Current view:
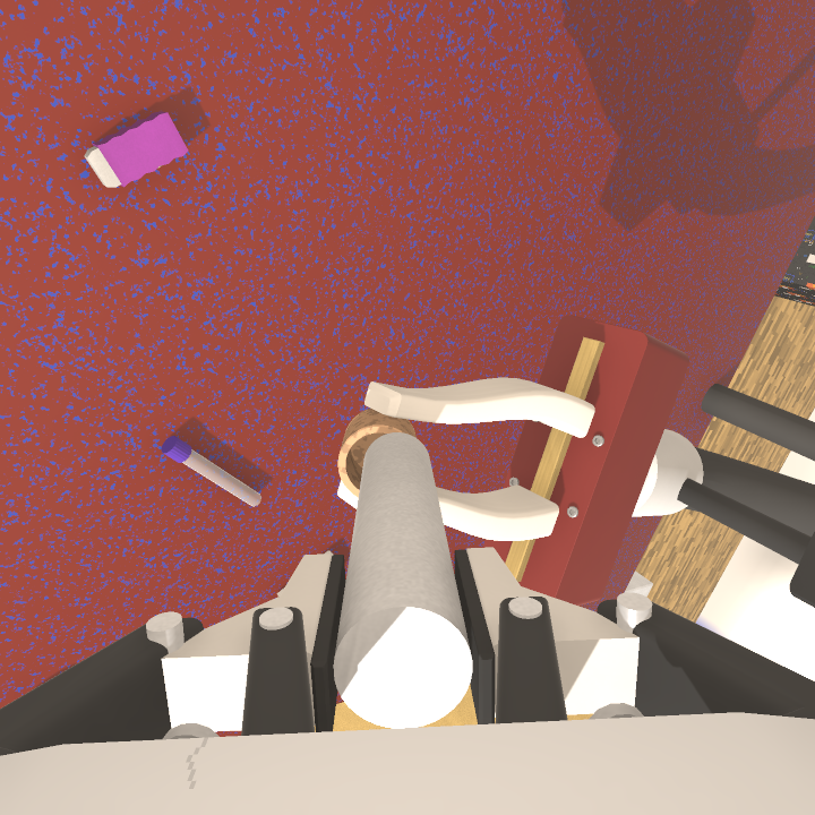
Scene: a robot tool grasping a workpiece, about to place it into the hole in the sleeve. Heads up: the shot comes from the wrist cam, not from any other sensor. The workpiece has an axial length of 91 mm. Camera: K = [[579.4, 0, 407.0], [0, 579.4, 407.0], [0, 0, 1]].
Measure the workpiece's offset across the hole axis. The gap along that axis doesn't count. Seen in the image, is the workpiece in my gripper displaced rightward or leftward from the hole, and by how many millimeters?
Rightward, 5 mm

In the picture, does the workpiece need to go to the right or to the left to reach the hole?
It needs to go to the left.

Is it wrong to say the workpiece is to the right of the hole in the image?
No

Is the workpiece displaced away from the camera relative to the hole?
No

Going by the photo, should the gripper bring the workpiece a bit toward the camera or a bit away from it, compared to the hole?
A bit away from the camera, 1 mm.
